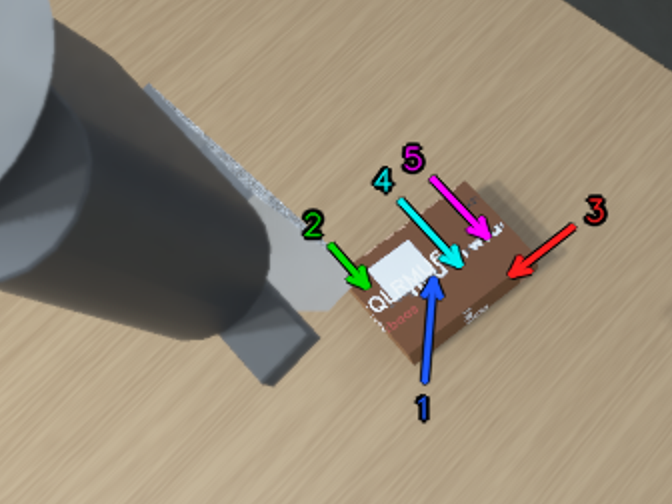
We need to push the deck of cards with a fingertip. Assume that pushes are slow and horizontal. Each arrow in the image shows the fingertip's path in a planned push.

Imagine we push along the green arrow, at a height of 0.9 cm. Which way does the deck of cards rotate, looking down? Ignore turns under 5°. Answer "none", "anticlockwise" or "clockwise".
anticlockwise
